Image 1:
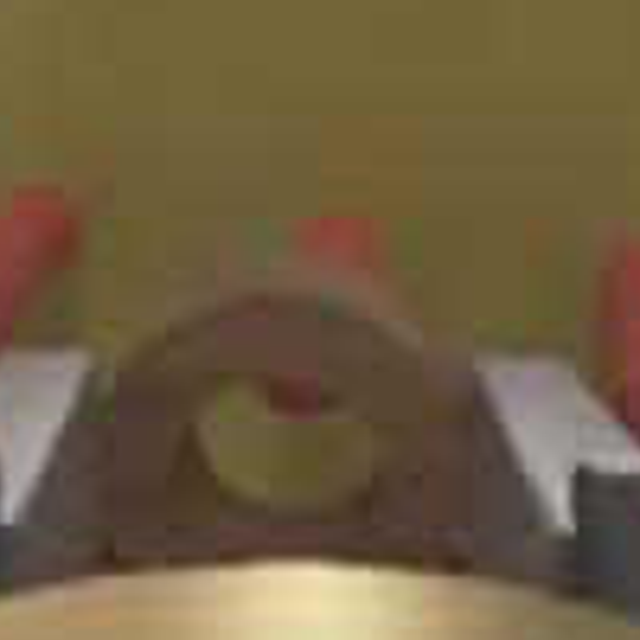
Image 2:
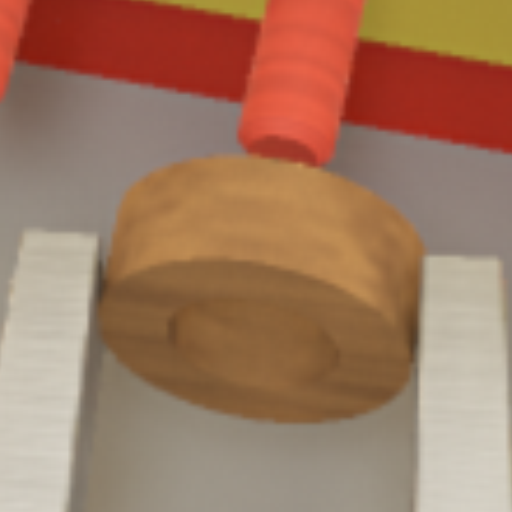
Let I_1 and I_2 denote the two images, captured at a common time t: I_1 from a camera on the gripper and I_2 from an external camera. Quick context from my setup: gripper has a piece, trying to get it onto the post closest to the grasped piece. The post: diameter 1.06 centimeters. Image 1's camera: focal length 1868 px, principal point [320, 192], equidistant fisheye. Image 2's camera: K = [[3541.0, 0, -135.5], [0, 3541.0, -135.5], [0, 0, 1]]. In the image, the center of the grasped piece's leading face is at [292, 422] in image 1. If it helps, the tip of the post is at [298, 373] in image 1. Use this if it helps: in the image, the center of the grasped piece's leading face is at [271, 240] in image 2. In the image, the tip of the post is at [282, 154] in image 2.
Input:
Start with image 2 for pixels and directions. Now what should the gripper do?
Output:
It's lined up and straight, so guide it straight on.
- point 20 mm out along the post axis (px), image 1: [271, 453]
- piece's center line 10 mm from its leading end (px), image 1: [281, 464]
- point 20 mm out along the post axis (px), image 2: [248, 314]
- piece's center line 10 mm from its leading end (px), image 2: [256, 321]
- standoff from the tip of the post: 10.1 mm
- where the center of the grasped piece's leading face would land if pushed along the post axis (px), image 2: [288, 160]
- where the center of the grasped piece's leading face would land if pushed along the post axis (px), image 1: [304, 383]
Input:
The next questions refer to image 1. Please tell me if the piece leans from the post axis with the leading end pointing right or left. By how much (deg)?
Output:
2° left
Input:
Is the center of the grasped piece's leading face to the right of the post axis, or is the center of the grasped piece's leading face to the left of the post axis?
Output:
right
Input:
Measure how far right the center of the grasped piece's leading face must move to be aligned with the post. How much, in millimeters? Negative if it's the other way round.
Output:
-0.9
